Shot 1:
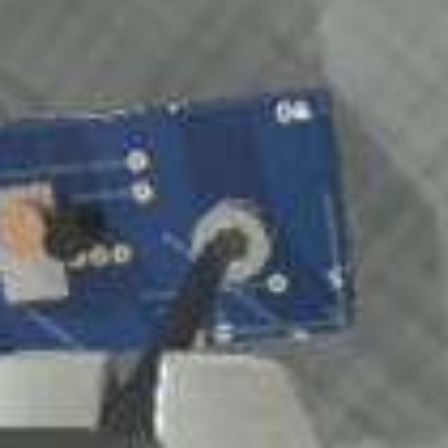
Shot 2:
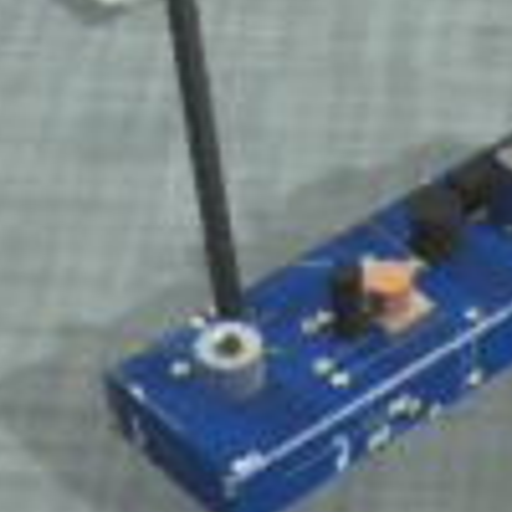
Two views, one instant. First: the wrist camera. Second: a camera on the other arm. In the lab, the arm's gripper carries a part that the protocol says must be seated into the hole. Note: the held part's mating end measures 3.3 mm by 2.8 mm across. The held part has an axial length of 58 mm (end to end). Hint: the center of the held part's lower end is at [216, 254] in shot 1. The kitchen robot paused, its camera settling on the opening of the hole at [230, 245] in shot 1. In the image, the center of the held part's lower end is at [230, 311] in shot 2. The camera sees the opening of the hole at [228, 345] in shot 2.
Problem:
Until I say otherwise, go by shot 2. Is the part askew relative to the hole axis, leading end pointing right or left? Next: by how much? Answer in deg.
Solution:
3 degrees right
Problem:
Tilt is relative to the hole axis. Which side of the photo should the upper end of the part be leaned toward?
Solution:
The right.
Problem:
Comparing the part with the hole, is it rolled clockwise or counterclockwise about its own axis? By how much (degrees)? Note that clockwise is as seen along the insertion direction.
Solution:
Can't tell exactly from this view: somewhere between 32 degrees clockwise and 2 degrees clockwise. I'd look again from closer, or from another side.
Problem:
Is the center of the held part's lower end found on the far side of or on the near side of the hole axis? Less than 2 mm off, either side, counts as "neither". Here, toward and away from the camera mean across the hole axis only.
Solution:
neither
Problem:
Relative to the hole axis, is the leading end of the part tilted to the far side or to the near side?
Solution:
Far side
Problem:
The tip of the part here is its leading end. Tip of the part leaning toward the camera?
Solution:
No
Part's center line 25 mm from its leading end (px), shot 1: [181, 323]
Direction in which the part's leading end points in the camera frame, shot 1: [0.00, -0.25, 0.97]
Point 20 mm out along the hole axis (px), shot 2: [215, 201]
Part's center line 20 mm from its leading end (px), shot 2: [207, 170]
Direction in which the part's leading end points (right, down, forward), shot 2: [0.08, 0.73, 0.68]
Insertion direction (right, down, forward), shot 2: [0.03, 0.75, 0.65]
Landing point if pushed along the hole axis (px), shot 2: [232, 343]
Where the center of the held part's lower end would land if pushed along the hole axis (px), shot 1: [224, 244]
